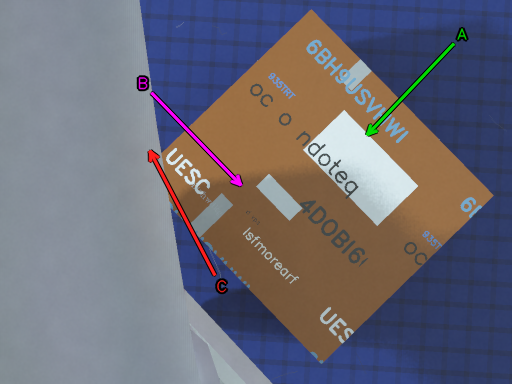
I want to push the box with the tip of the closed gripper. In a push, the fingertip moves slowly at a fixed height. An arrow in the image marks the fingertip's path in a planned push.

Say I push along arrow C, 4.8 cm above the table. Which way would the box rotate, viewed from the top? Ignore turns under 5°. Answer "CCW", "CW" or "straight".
CW
